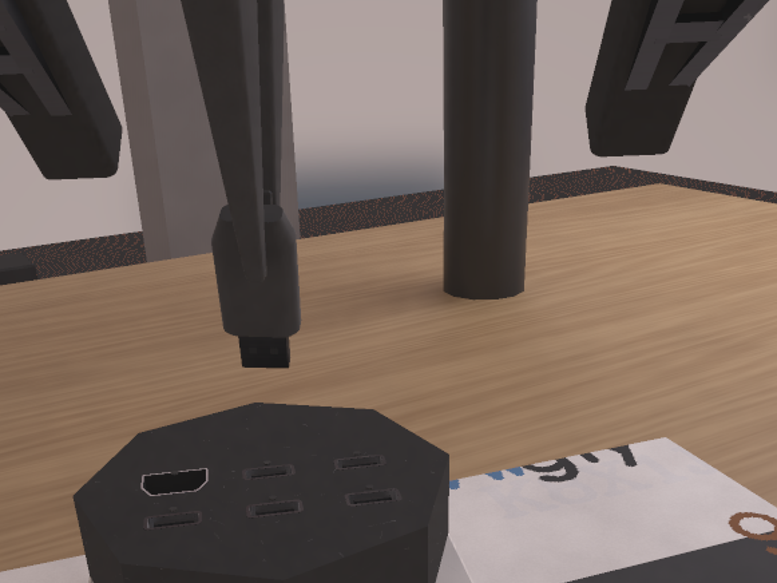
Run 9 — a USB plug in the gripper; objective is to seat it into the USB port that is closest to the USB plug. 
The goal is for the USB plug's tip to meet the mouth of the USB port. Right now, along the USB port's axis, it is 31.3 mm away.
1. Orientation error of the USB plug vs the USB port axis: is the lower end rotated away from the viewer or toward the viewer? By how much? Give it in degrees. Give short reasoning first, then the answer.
If it were straight, the USB plug would be seen about 70° from end-on
It's seen about 51° from end-on
Its upper end leans 70 - 51 = 19° toward the viewer, so its lower end points away from the viewer
So: 19° away
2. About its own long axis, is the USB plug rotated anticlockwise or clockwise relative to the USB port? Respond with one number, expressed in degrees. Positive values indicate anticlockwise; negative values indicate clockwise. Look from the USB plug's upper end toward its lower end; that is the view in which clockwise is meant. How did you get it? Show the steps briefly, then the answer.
Across its lower end, its midline runs from (243,362) to (289,363)
Matched to the USB port, that would run from (242,365) to (289,360)
So it's rolled about 13° clockwise
So: -13
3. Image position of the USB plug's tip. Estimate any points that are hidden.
(266,363)
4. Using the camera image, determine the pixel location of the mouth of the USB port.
(268,472)
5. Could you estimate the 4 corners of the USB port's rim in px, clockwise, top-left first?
(245,470), (290,465), (292,473), (246,478)
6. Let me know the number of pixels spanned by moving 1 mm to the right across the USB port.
3.7
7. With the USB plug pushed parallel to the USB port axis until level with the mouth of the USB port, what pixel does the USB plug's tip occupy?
(276,471)
